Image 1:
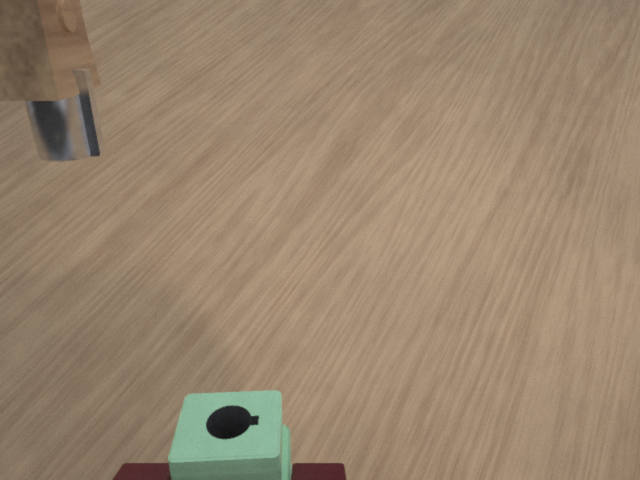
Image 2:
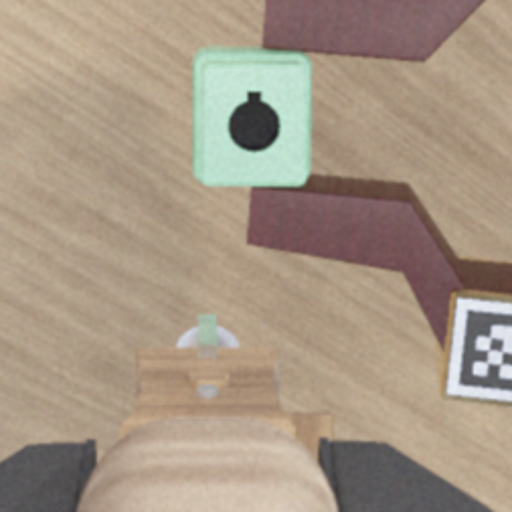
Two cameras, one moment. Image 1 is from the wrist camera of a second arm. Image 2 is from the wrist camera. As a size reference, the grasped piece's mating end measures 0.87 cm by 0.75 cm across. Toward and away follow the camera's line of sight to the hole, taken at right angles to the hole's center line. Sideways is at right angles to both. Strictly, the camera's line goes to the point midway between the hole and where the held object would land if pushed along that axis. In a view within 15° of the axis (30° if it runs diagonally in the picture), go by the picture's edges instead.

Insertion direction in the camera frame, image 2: [-0.03, -0.18, 0.98]
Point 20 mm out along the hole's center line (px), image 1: (219, 324)
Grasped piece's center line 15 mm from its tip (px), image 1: (43, 41)
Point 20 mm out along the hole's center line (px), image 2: (260, 144)
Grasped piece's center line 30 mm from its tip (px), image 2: (207, 464)

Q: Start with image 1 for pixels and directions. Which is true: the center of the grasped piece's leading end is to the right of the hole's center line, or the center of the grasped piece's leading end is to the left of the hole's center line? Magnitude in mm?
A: Left, 17.2 mm

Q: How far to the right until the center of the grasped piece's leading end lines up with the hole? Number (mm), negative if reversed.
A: 17.2

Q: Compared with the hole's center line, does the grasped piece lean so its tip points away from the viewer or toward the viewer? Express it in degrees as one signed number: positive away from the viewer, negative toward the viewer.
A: 0
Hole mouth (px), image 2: (254, 126)
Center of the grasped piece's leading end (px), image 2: (207, 356)
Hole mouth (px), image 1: (229, 421)
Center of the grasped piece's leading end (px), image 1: (67, 155)
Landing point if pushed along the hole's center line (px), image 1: (119, 398)
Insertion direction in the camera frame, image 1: [-0.01, 0.91, 0.41]

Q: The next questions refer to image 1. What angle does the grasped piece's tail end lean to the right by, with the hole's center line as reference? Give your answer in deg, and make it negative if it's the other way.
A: 0

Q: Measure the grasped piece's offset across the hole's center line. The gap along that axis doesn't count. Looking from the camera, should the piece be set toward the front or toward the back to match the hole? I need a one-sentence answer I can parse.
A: It should be set toward the front.

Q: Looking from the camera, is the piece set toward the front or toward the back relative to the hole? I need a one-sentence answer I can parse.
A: It is set toward the back.
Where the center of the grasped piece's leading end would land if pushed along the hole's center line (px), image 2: (207, 263)
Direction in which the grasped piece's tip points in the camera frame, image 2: [-0.03, -0.18, 0.98]

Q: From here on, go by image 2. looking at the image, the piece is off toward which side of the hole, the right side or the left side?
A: the left side

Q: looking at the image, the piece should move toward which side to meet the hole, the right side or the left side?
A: the right side

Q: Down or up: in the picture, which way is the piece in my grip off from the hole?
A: down

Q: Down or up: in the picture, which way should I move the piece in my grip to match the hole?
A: up
